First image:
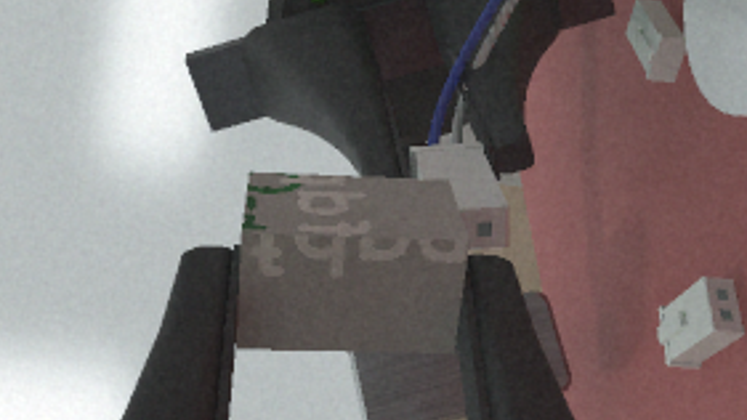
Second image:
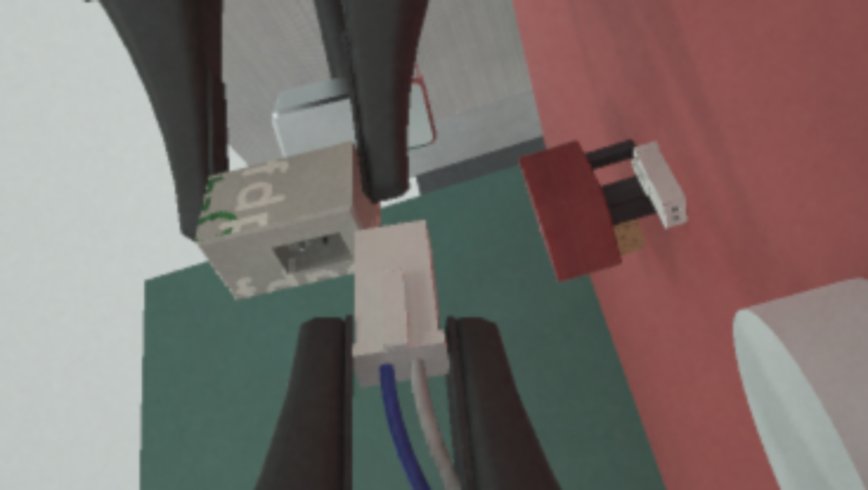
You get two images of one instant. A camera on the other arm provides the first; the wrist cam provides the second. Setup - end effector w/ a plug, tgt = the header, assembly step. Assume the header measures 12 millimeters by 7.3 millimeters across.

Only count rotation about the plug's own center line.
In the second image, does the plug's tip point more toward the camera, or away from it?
away
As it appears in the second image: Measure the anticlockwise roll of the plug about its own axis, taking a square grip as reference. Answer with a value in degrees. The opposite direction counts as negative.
13
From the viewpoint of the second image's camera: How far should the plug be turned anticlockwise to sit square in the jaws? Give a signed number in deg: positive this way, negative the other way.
-13
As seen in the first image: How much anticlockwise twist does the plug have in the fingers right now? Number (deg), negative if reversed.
-13
